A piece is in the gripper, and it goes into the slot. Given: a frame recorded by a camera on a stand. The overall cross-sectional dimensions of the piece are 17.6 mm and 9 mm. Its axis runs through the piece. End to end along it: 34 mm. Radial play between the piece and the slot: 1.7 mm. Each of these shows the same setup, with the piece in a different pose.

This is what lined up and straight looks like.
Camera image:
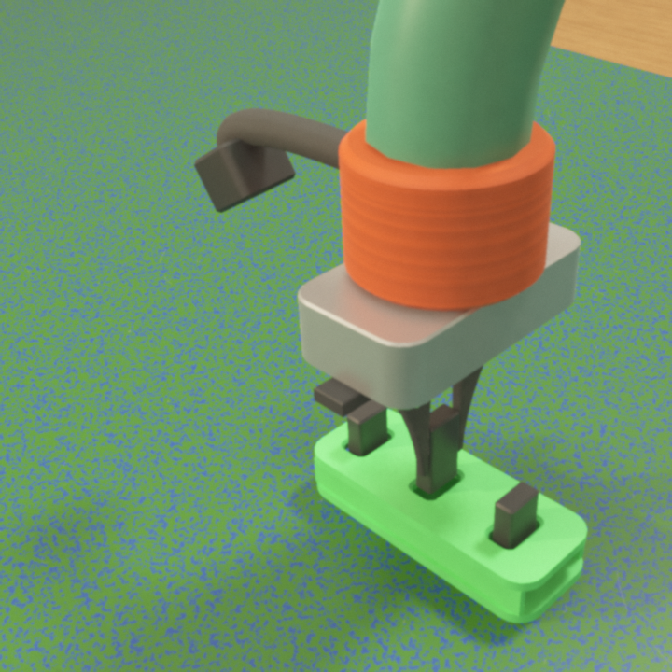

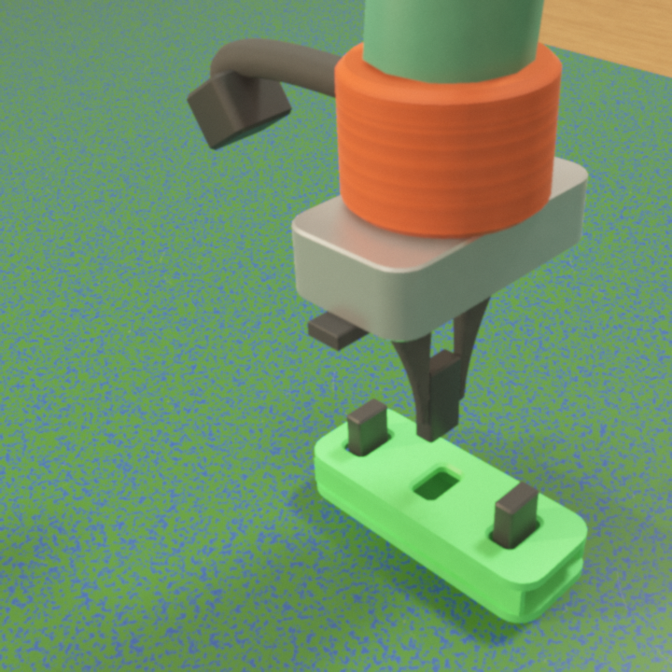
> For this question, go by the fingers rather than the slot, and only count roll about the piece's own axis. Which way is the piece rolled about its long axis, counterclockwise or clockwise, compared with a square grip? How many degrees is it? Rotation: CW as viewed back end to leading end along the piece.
0°
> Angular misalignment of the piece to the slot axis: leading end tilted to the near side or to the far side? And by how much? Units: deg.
0°

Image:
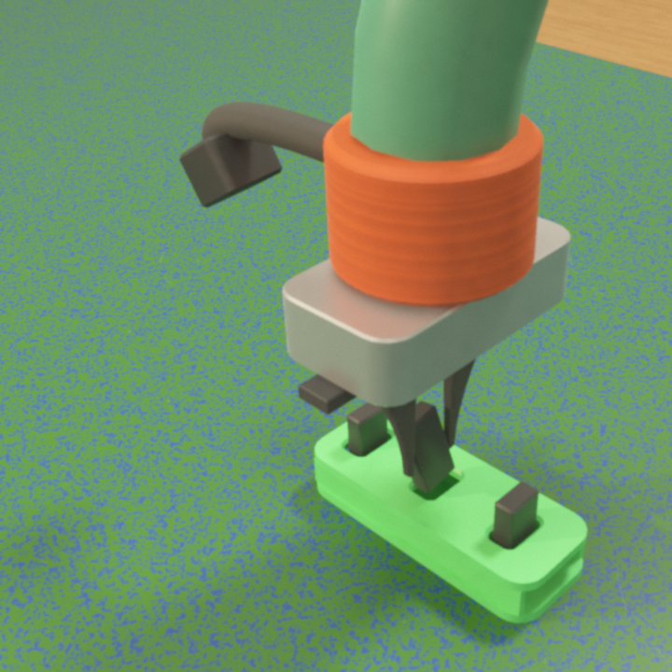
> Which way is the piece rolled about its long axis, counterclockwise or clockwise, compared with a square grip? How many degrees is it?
2° clockwise

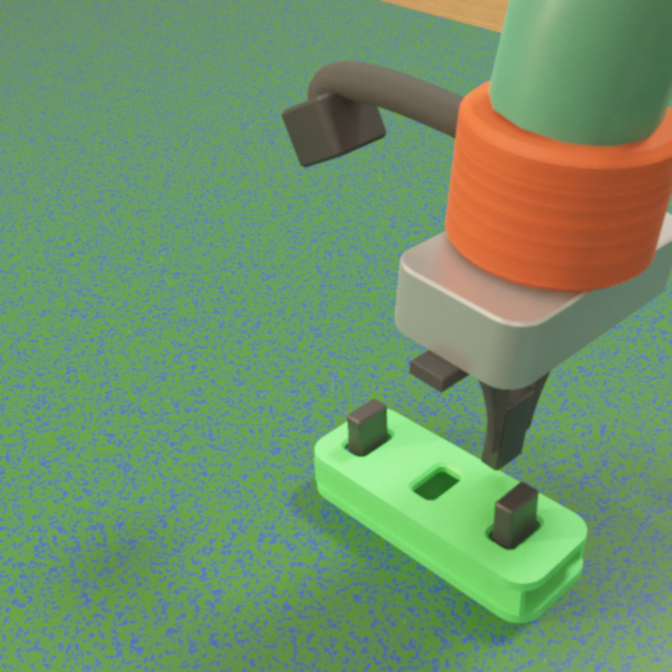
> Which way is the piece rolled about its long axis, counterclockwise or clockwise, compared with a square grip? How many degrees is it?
0°
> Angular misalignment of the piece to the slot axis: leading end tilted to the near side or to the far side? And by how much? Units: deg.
2° to the far side

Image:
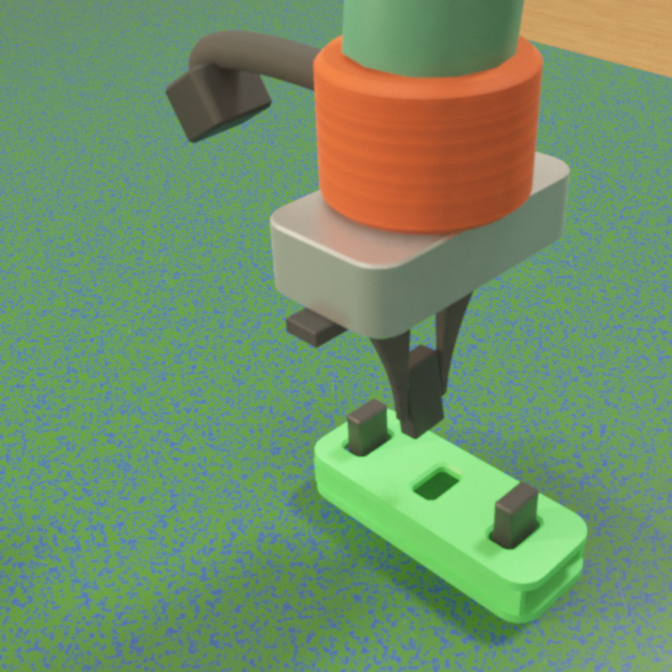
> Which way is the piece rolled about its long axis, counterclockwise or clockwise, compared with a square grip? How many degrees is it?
1° clockwise
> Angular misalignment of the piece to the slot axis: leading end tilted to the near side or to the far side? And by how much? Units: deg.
1° to the far side

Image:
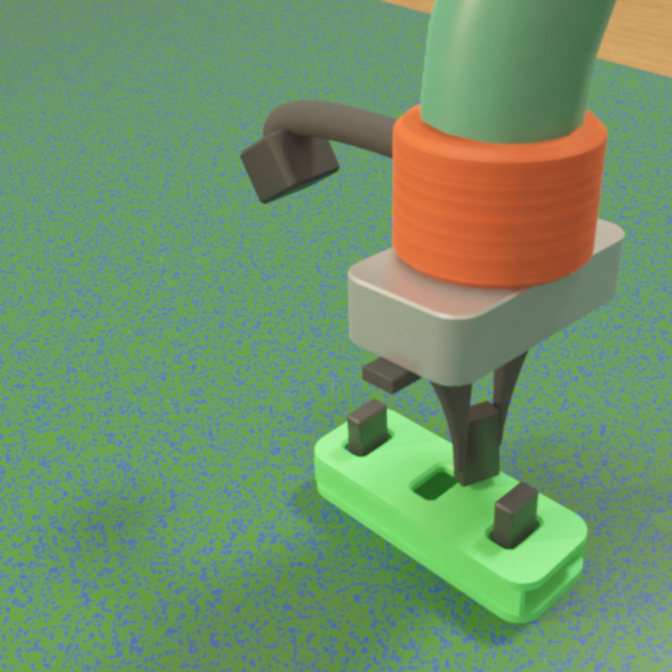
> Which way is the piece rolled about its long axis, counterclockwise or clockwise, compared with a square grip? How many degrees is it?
24° clockwise
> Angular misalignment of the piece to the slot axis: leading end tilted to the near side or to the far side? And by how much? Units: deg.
0°

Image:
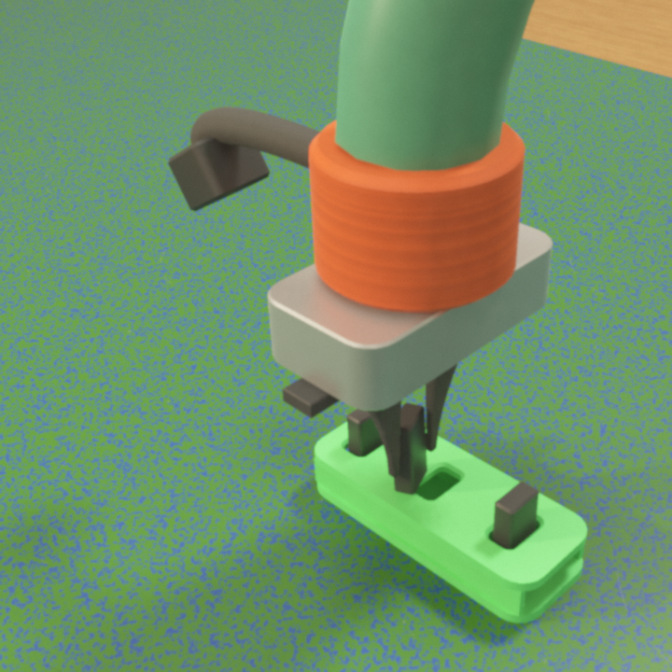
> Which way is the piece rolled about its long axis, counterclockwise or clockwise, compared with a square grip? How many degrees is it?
22° counterclockwise
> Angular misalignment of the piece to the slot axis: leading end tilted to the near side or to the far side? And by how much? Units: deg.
2° to the near side
